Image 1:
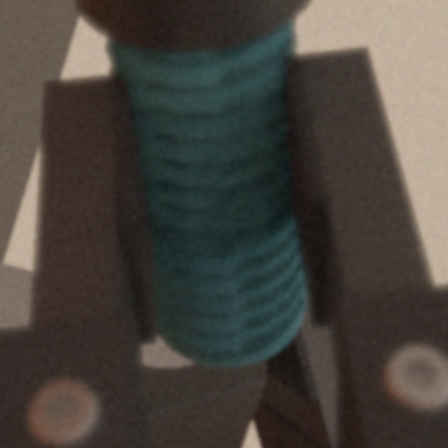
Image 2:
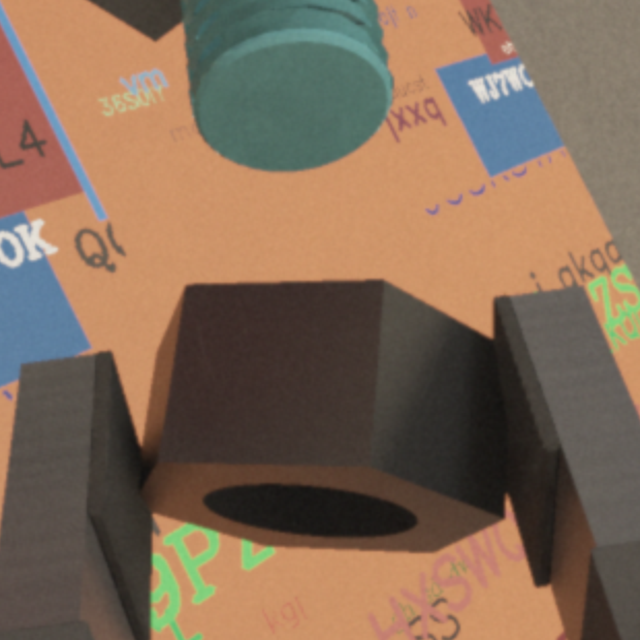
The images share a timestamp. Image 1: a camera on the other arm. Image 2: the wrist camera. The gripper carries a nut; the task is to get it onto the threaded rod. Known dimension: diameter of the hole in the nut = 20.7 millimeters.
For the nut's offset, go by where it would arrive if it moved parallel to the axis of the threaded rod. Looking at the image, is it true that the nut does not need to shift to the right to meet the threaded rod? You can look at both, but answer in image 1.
No

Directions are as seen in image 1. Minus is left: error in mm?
-9 mm

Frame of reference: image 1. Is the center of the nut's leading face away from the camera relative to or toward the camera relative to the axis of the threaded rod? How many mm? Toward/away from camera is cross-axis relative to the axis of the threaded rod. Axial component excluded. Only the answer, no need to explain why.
away, 15 mm

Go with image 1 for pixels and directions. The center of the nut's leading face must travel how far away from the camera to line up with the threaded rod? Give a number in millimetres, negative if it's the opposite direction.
-15

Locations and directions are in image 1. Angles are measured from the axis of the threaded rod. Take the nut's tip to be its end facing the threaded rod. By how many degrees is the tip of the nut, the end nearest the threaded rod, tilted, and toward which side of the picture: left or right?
15° to the right

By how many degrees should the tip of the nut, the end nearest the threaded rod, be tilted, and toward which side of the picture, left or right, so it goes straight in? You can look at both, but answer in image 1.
15° to the left
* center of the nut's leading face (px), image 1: (157, 309)
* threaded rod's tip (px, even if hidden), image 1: (227, 305)
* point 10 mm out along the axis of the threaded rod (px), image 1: (232, 357)
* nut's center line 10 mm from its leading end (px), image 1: (146, 354)
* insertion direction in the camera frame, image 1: [-0.10, -0.81, -0.58]
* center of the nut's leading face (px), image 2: (326, 347)
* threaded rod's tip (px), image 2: (293, 111)
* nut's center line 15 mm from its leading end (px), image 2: (312, 492)
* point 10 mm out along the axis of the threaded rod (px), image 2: (306, 193)
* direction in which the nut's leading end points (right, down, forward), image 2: [0.09, -0.91, 0.40]
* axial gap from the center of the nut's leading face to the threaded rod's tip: 16 mm
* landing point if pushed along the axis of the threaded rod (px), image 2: (307, 221)
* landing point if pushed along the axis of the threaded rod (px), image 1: (144, 230)

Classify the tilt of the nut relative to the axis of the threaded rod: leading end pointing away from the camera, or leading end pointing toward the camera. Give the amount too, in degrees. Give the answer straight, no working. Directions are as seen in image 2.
toward, 8°
